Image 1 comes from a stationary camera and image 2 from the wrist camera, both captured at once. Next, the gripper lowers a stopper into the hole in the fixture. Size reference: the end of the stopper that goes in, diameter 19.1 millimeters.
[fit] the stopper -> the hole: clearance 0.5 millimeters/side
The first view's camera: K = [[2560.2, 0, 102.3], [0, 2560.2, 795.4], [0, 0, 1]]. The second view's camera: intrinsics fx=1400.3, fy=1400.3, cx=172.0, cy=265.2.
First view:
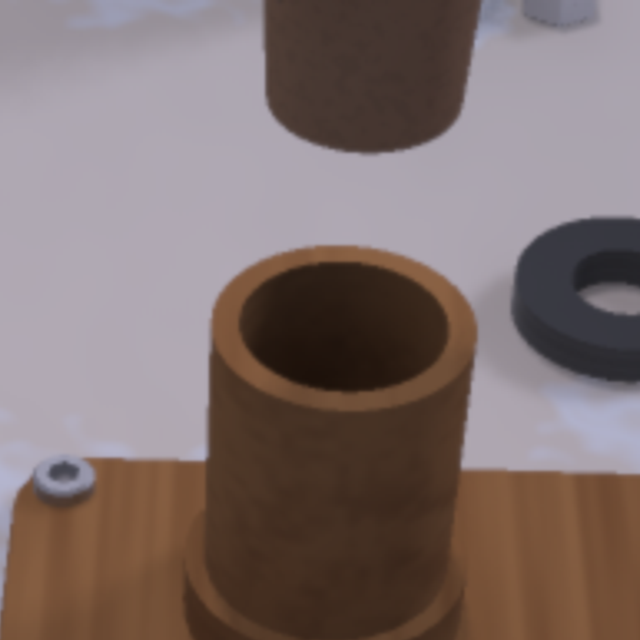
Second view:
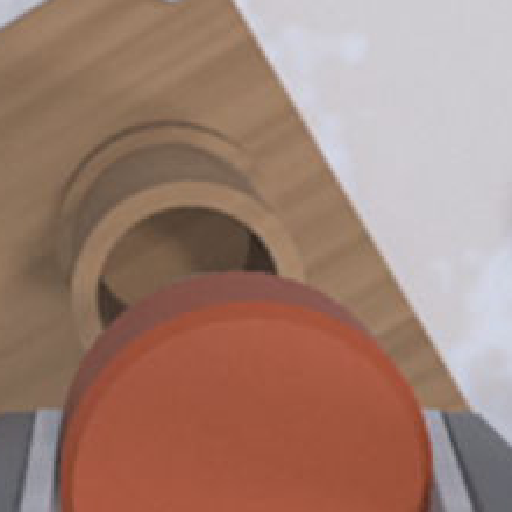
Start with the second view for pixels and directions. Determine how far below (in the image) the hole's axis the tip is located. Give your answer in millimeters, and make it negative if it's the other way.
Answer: 0
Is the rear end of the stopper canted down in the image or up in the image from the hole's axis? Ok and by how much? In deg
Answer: 0°
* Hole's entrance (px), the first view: (343, 325)
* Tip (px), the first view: (364, 96)
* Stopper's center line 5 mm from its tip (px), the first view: (368, 46)
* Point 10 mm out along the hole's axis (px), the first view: (350, 238)
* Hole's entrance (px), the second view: (189, 296)
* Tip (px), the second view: (211, 365)
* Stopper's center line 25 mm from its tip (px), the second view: (241, 464)
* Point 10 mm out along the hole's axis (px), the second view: (196, 320)
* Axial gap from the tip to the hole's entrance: 25 mm
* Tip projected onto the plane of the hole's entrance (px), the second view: (189, 298)
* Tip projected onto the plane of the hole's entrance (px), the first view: (345, 325)
